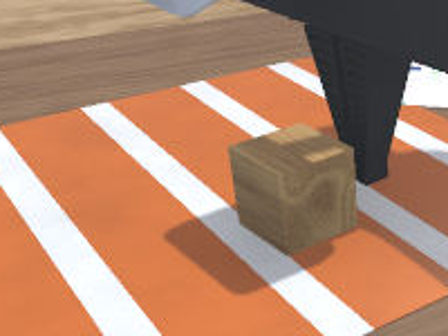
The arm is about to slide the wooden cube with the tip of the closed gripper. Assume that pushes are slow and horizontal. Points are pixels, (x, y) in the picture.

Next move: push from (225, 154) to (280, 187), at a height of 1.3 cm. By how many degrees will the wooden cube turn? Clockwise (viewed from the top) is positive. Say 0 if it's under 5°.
0
